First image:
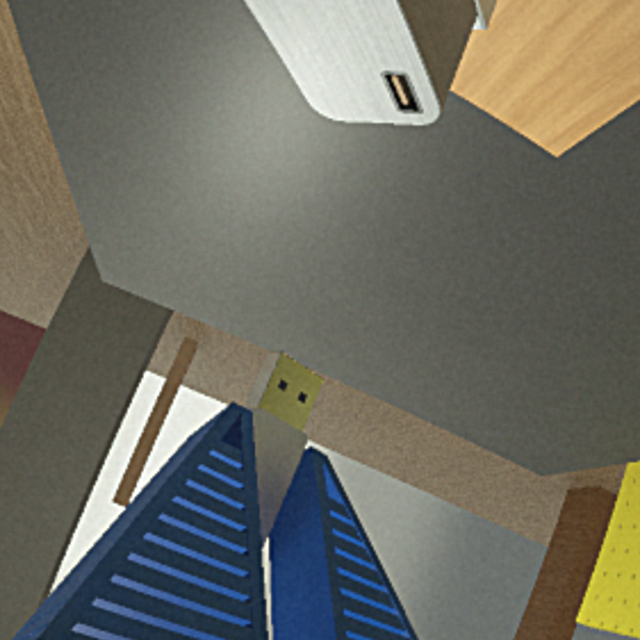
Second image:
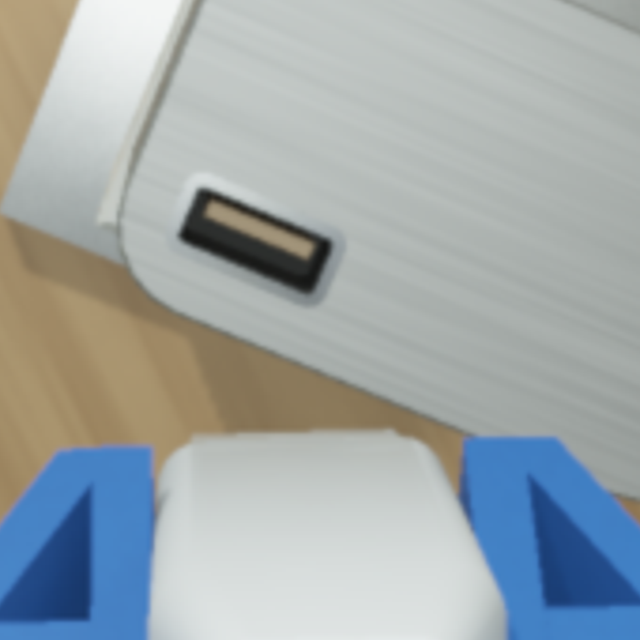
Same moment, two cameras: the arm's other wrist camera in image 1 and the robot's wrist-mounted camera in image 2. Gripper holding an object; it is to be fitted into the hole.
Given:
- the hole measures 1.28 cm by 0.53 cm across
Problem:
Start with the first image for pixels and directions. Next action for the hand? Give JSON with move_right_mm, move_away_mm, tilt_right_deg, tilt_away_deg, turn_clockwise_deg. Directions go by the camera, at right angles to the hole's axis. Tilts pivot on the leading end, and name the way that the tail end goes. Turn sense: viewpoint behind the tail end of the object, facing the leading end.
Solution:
{"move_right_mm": -1.9, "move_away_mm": 3.4, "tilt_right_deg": 0, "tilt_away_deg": 0, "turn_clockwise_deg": 24}
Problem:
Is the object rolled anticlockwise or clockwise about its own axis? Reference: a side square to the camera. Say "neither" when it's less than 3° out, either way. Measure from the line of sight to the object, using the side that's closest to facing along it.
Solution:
clockwise
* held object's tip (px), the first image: [296, 364]
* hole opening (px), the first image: [402, 92]
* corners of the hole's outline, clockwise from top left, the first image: [384, 74], [404, 74], [419, 111], [400, 110]
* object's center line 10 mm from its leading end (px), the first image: [277, 410]
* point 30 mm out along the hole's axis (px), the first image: [362, 186]
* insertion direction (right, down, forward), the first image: [0.39, -0.92, 0.11]
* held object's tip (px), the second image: [293, 469]
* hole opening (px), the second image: [255, 240]
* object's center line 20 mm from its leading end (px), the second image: [308, 552]
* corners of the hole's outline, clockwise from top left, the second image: [198, 182], [336, 241], [312, 297], [175, 240]
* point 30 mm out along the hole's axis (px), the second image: [265, 290]
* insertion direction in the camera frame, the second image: [-0.03, -0.26, 0.97]
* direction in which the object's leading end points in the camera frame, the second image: [-0.03, -0.26, 0.97]
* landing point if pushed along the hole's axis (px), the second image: [259, 285]
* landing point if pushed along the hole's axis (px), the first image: [413, 88]
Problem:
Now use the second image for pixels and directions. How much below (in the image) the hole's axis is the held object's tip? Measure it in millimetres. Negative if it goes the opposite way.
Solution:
+3.9
